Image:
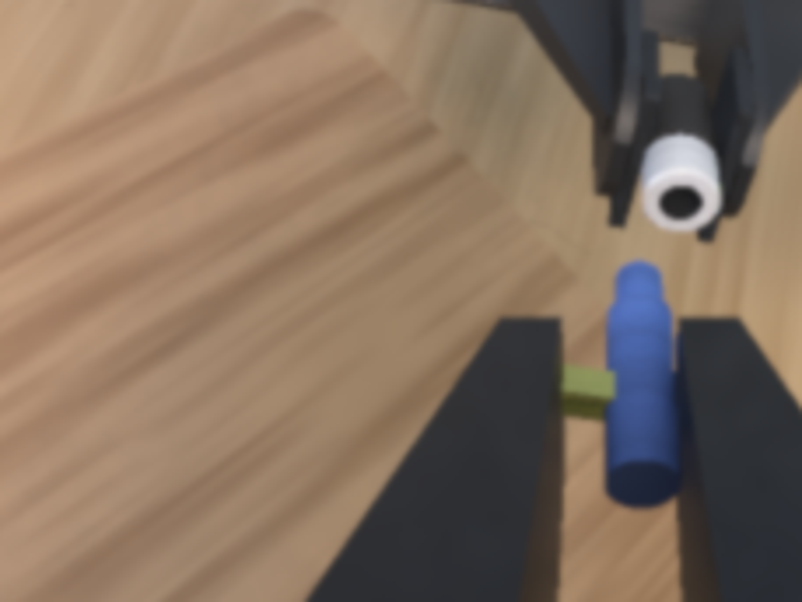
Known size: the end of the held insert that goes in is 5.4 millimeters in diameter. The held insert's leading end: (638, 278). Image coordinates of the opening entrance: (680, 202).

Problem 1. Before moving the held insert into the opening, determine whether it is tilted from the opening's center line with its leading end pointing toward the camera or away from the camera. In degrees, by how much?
0 degrees
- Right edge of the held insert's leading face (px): (662, 277)
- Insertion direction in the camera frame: [0.00, -0.66, 0.75]
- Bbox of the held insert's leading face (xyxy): [615, 260, 662, 295]
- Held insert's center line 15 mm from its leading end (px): (640, 372)
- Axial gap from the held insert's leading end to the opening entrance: 1.5 cm
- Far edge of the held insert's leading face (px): (639, 295)
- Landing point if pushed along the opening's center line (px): (637, 196)
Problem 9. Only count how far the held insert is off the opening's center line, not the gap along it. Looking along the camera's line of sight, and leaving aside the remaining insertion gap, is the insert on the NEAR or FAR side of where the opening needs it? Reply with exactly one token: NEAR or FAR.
NEAR
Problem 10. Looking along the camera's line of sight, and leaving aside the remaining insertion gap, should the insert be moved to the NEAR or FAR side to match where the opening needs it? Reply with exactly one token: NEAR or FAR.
FAR
